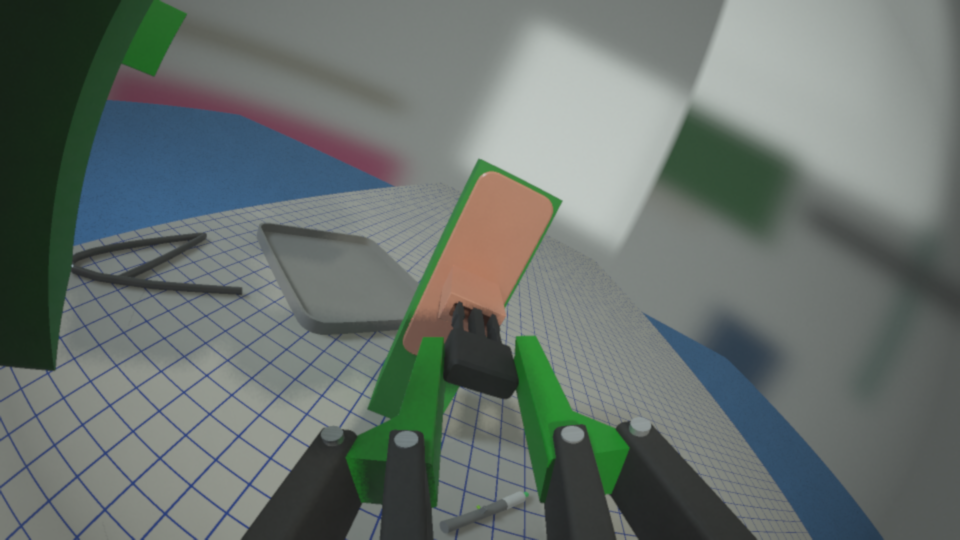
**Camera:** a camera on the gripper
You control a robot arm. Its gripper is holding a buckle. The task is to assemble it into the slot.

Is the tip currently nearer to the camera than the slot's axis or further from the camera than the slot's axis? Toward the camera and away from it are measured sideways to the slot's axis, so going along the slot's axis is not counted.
Nearer

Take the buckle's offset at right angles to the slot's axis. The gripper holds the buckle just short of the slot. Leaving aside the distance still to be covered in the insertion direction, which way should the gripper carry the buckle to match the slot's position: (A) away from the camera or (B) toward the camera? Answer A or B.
A

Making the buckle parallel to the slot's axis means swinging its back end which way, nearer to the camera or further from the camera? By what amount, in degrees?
0.7° nearer

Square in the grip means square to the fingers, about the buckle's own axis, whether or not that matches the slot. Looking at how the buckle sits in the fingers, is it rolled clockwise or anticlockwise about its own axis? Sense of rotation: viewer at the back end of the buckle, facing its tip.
Clockwise

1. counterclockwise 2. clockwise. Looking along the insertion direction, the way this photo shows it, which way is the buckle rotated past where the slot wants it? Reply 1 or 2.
1
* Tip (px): (474, 314)
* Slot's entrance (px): (472, 317)
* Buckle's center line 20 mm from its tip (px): (477, 339)
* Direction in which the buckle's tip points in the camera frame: [-0.05, -0.30, 0.95]
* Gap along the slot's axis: 1.1 mm
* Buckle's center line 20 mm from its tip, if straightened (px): (476, 339)
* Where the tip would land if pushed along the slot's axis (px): (474, 312)
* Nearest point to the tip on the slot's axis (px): (472, 318)
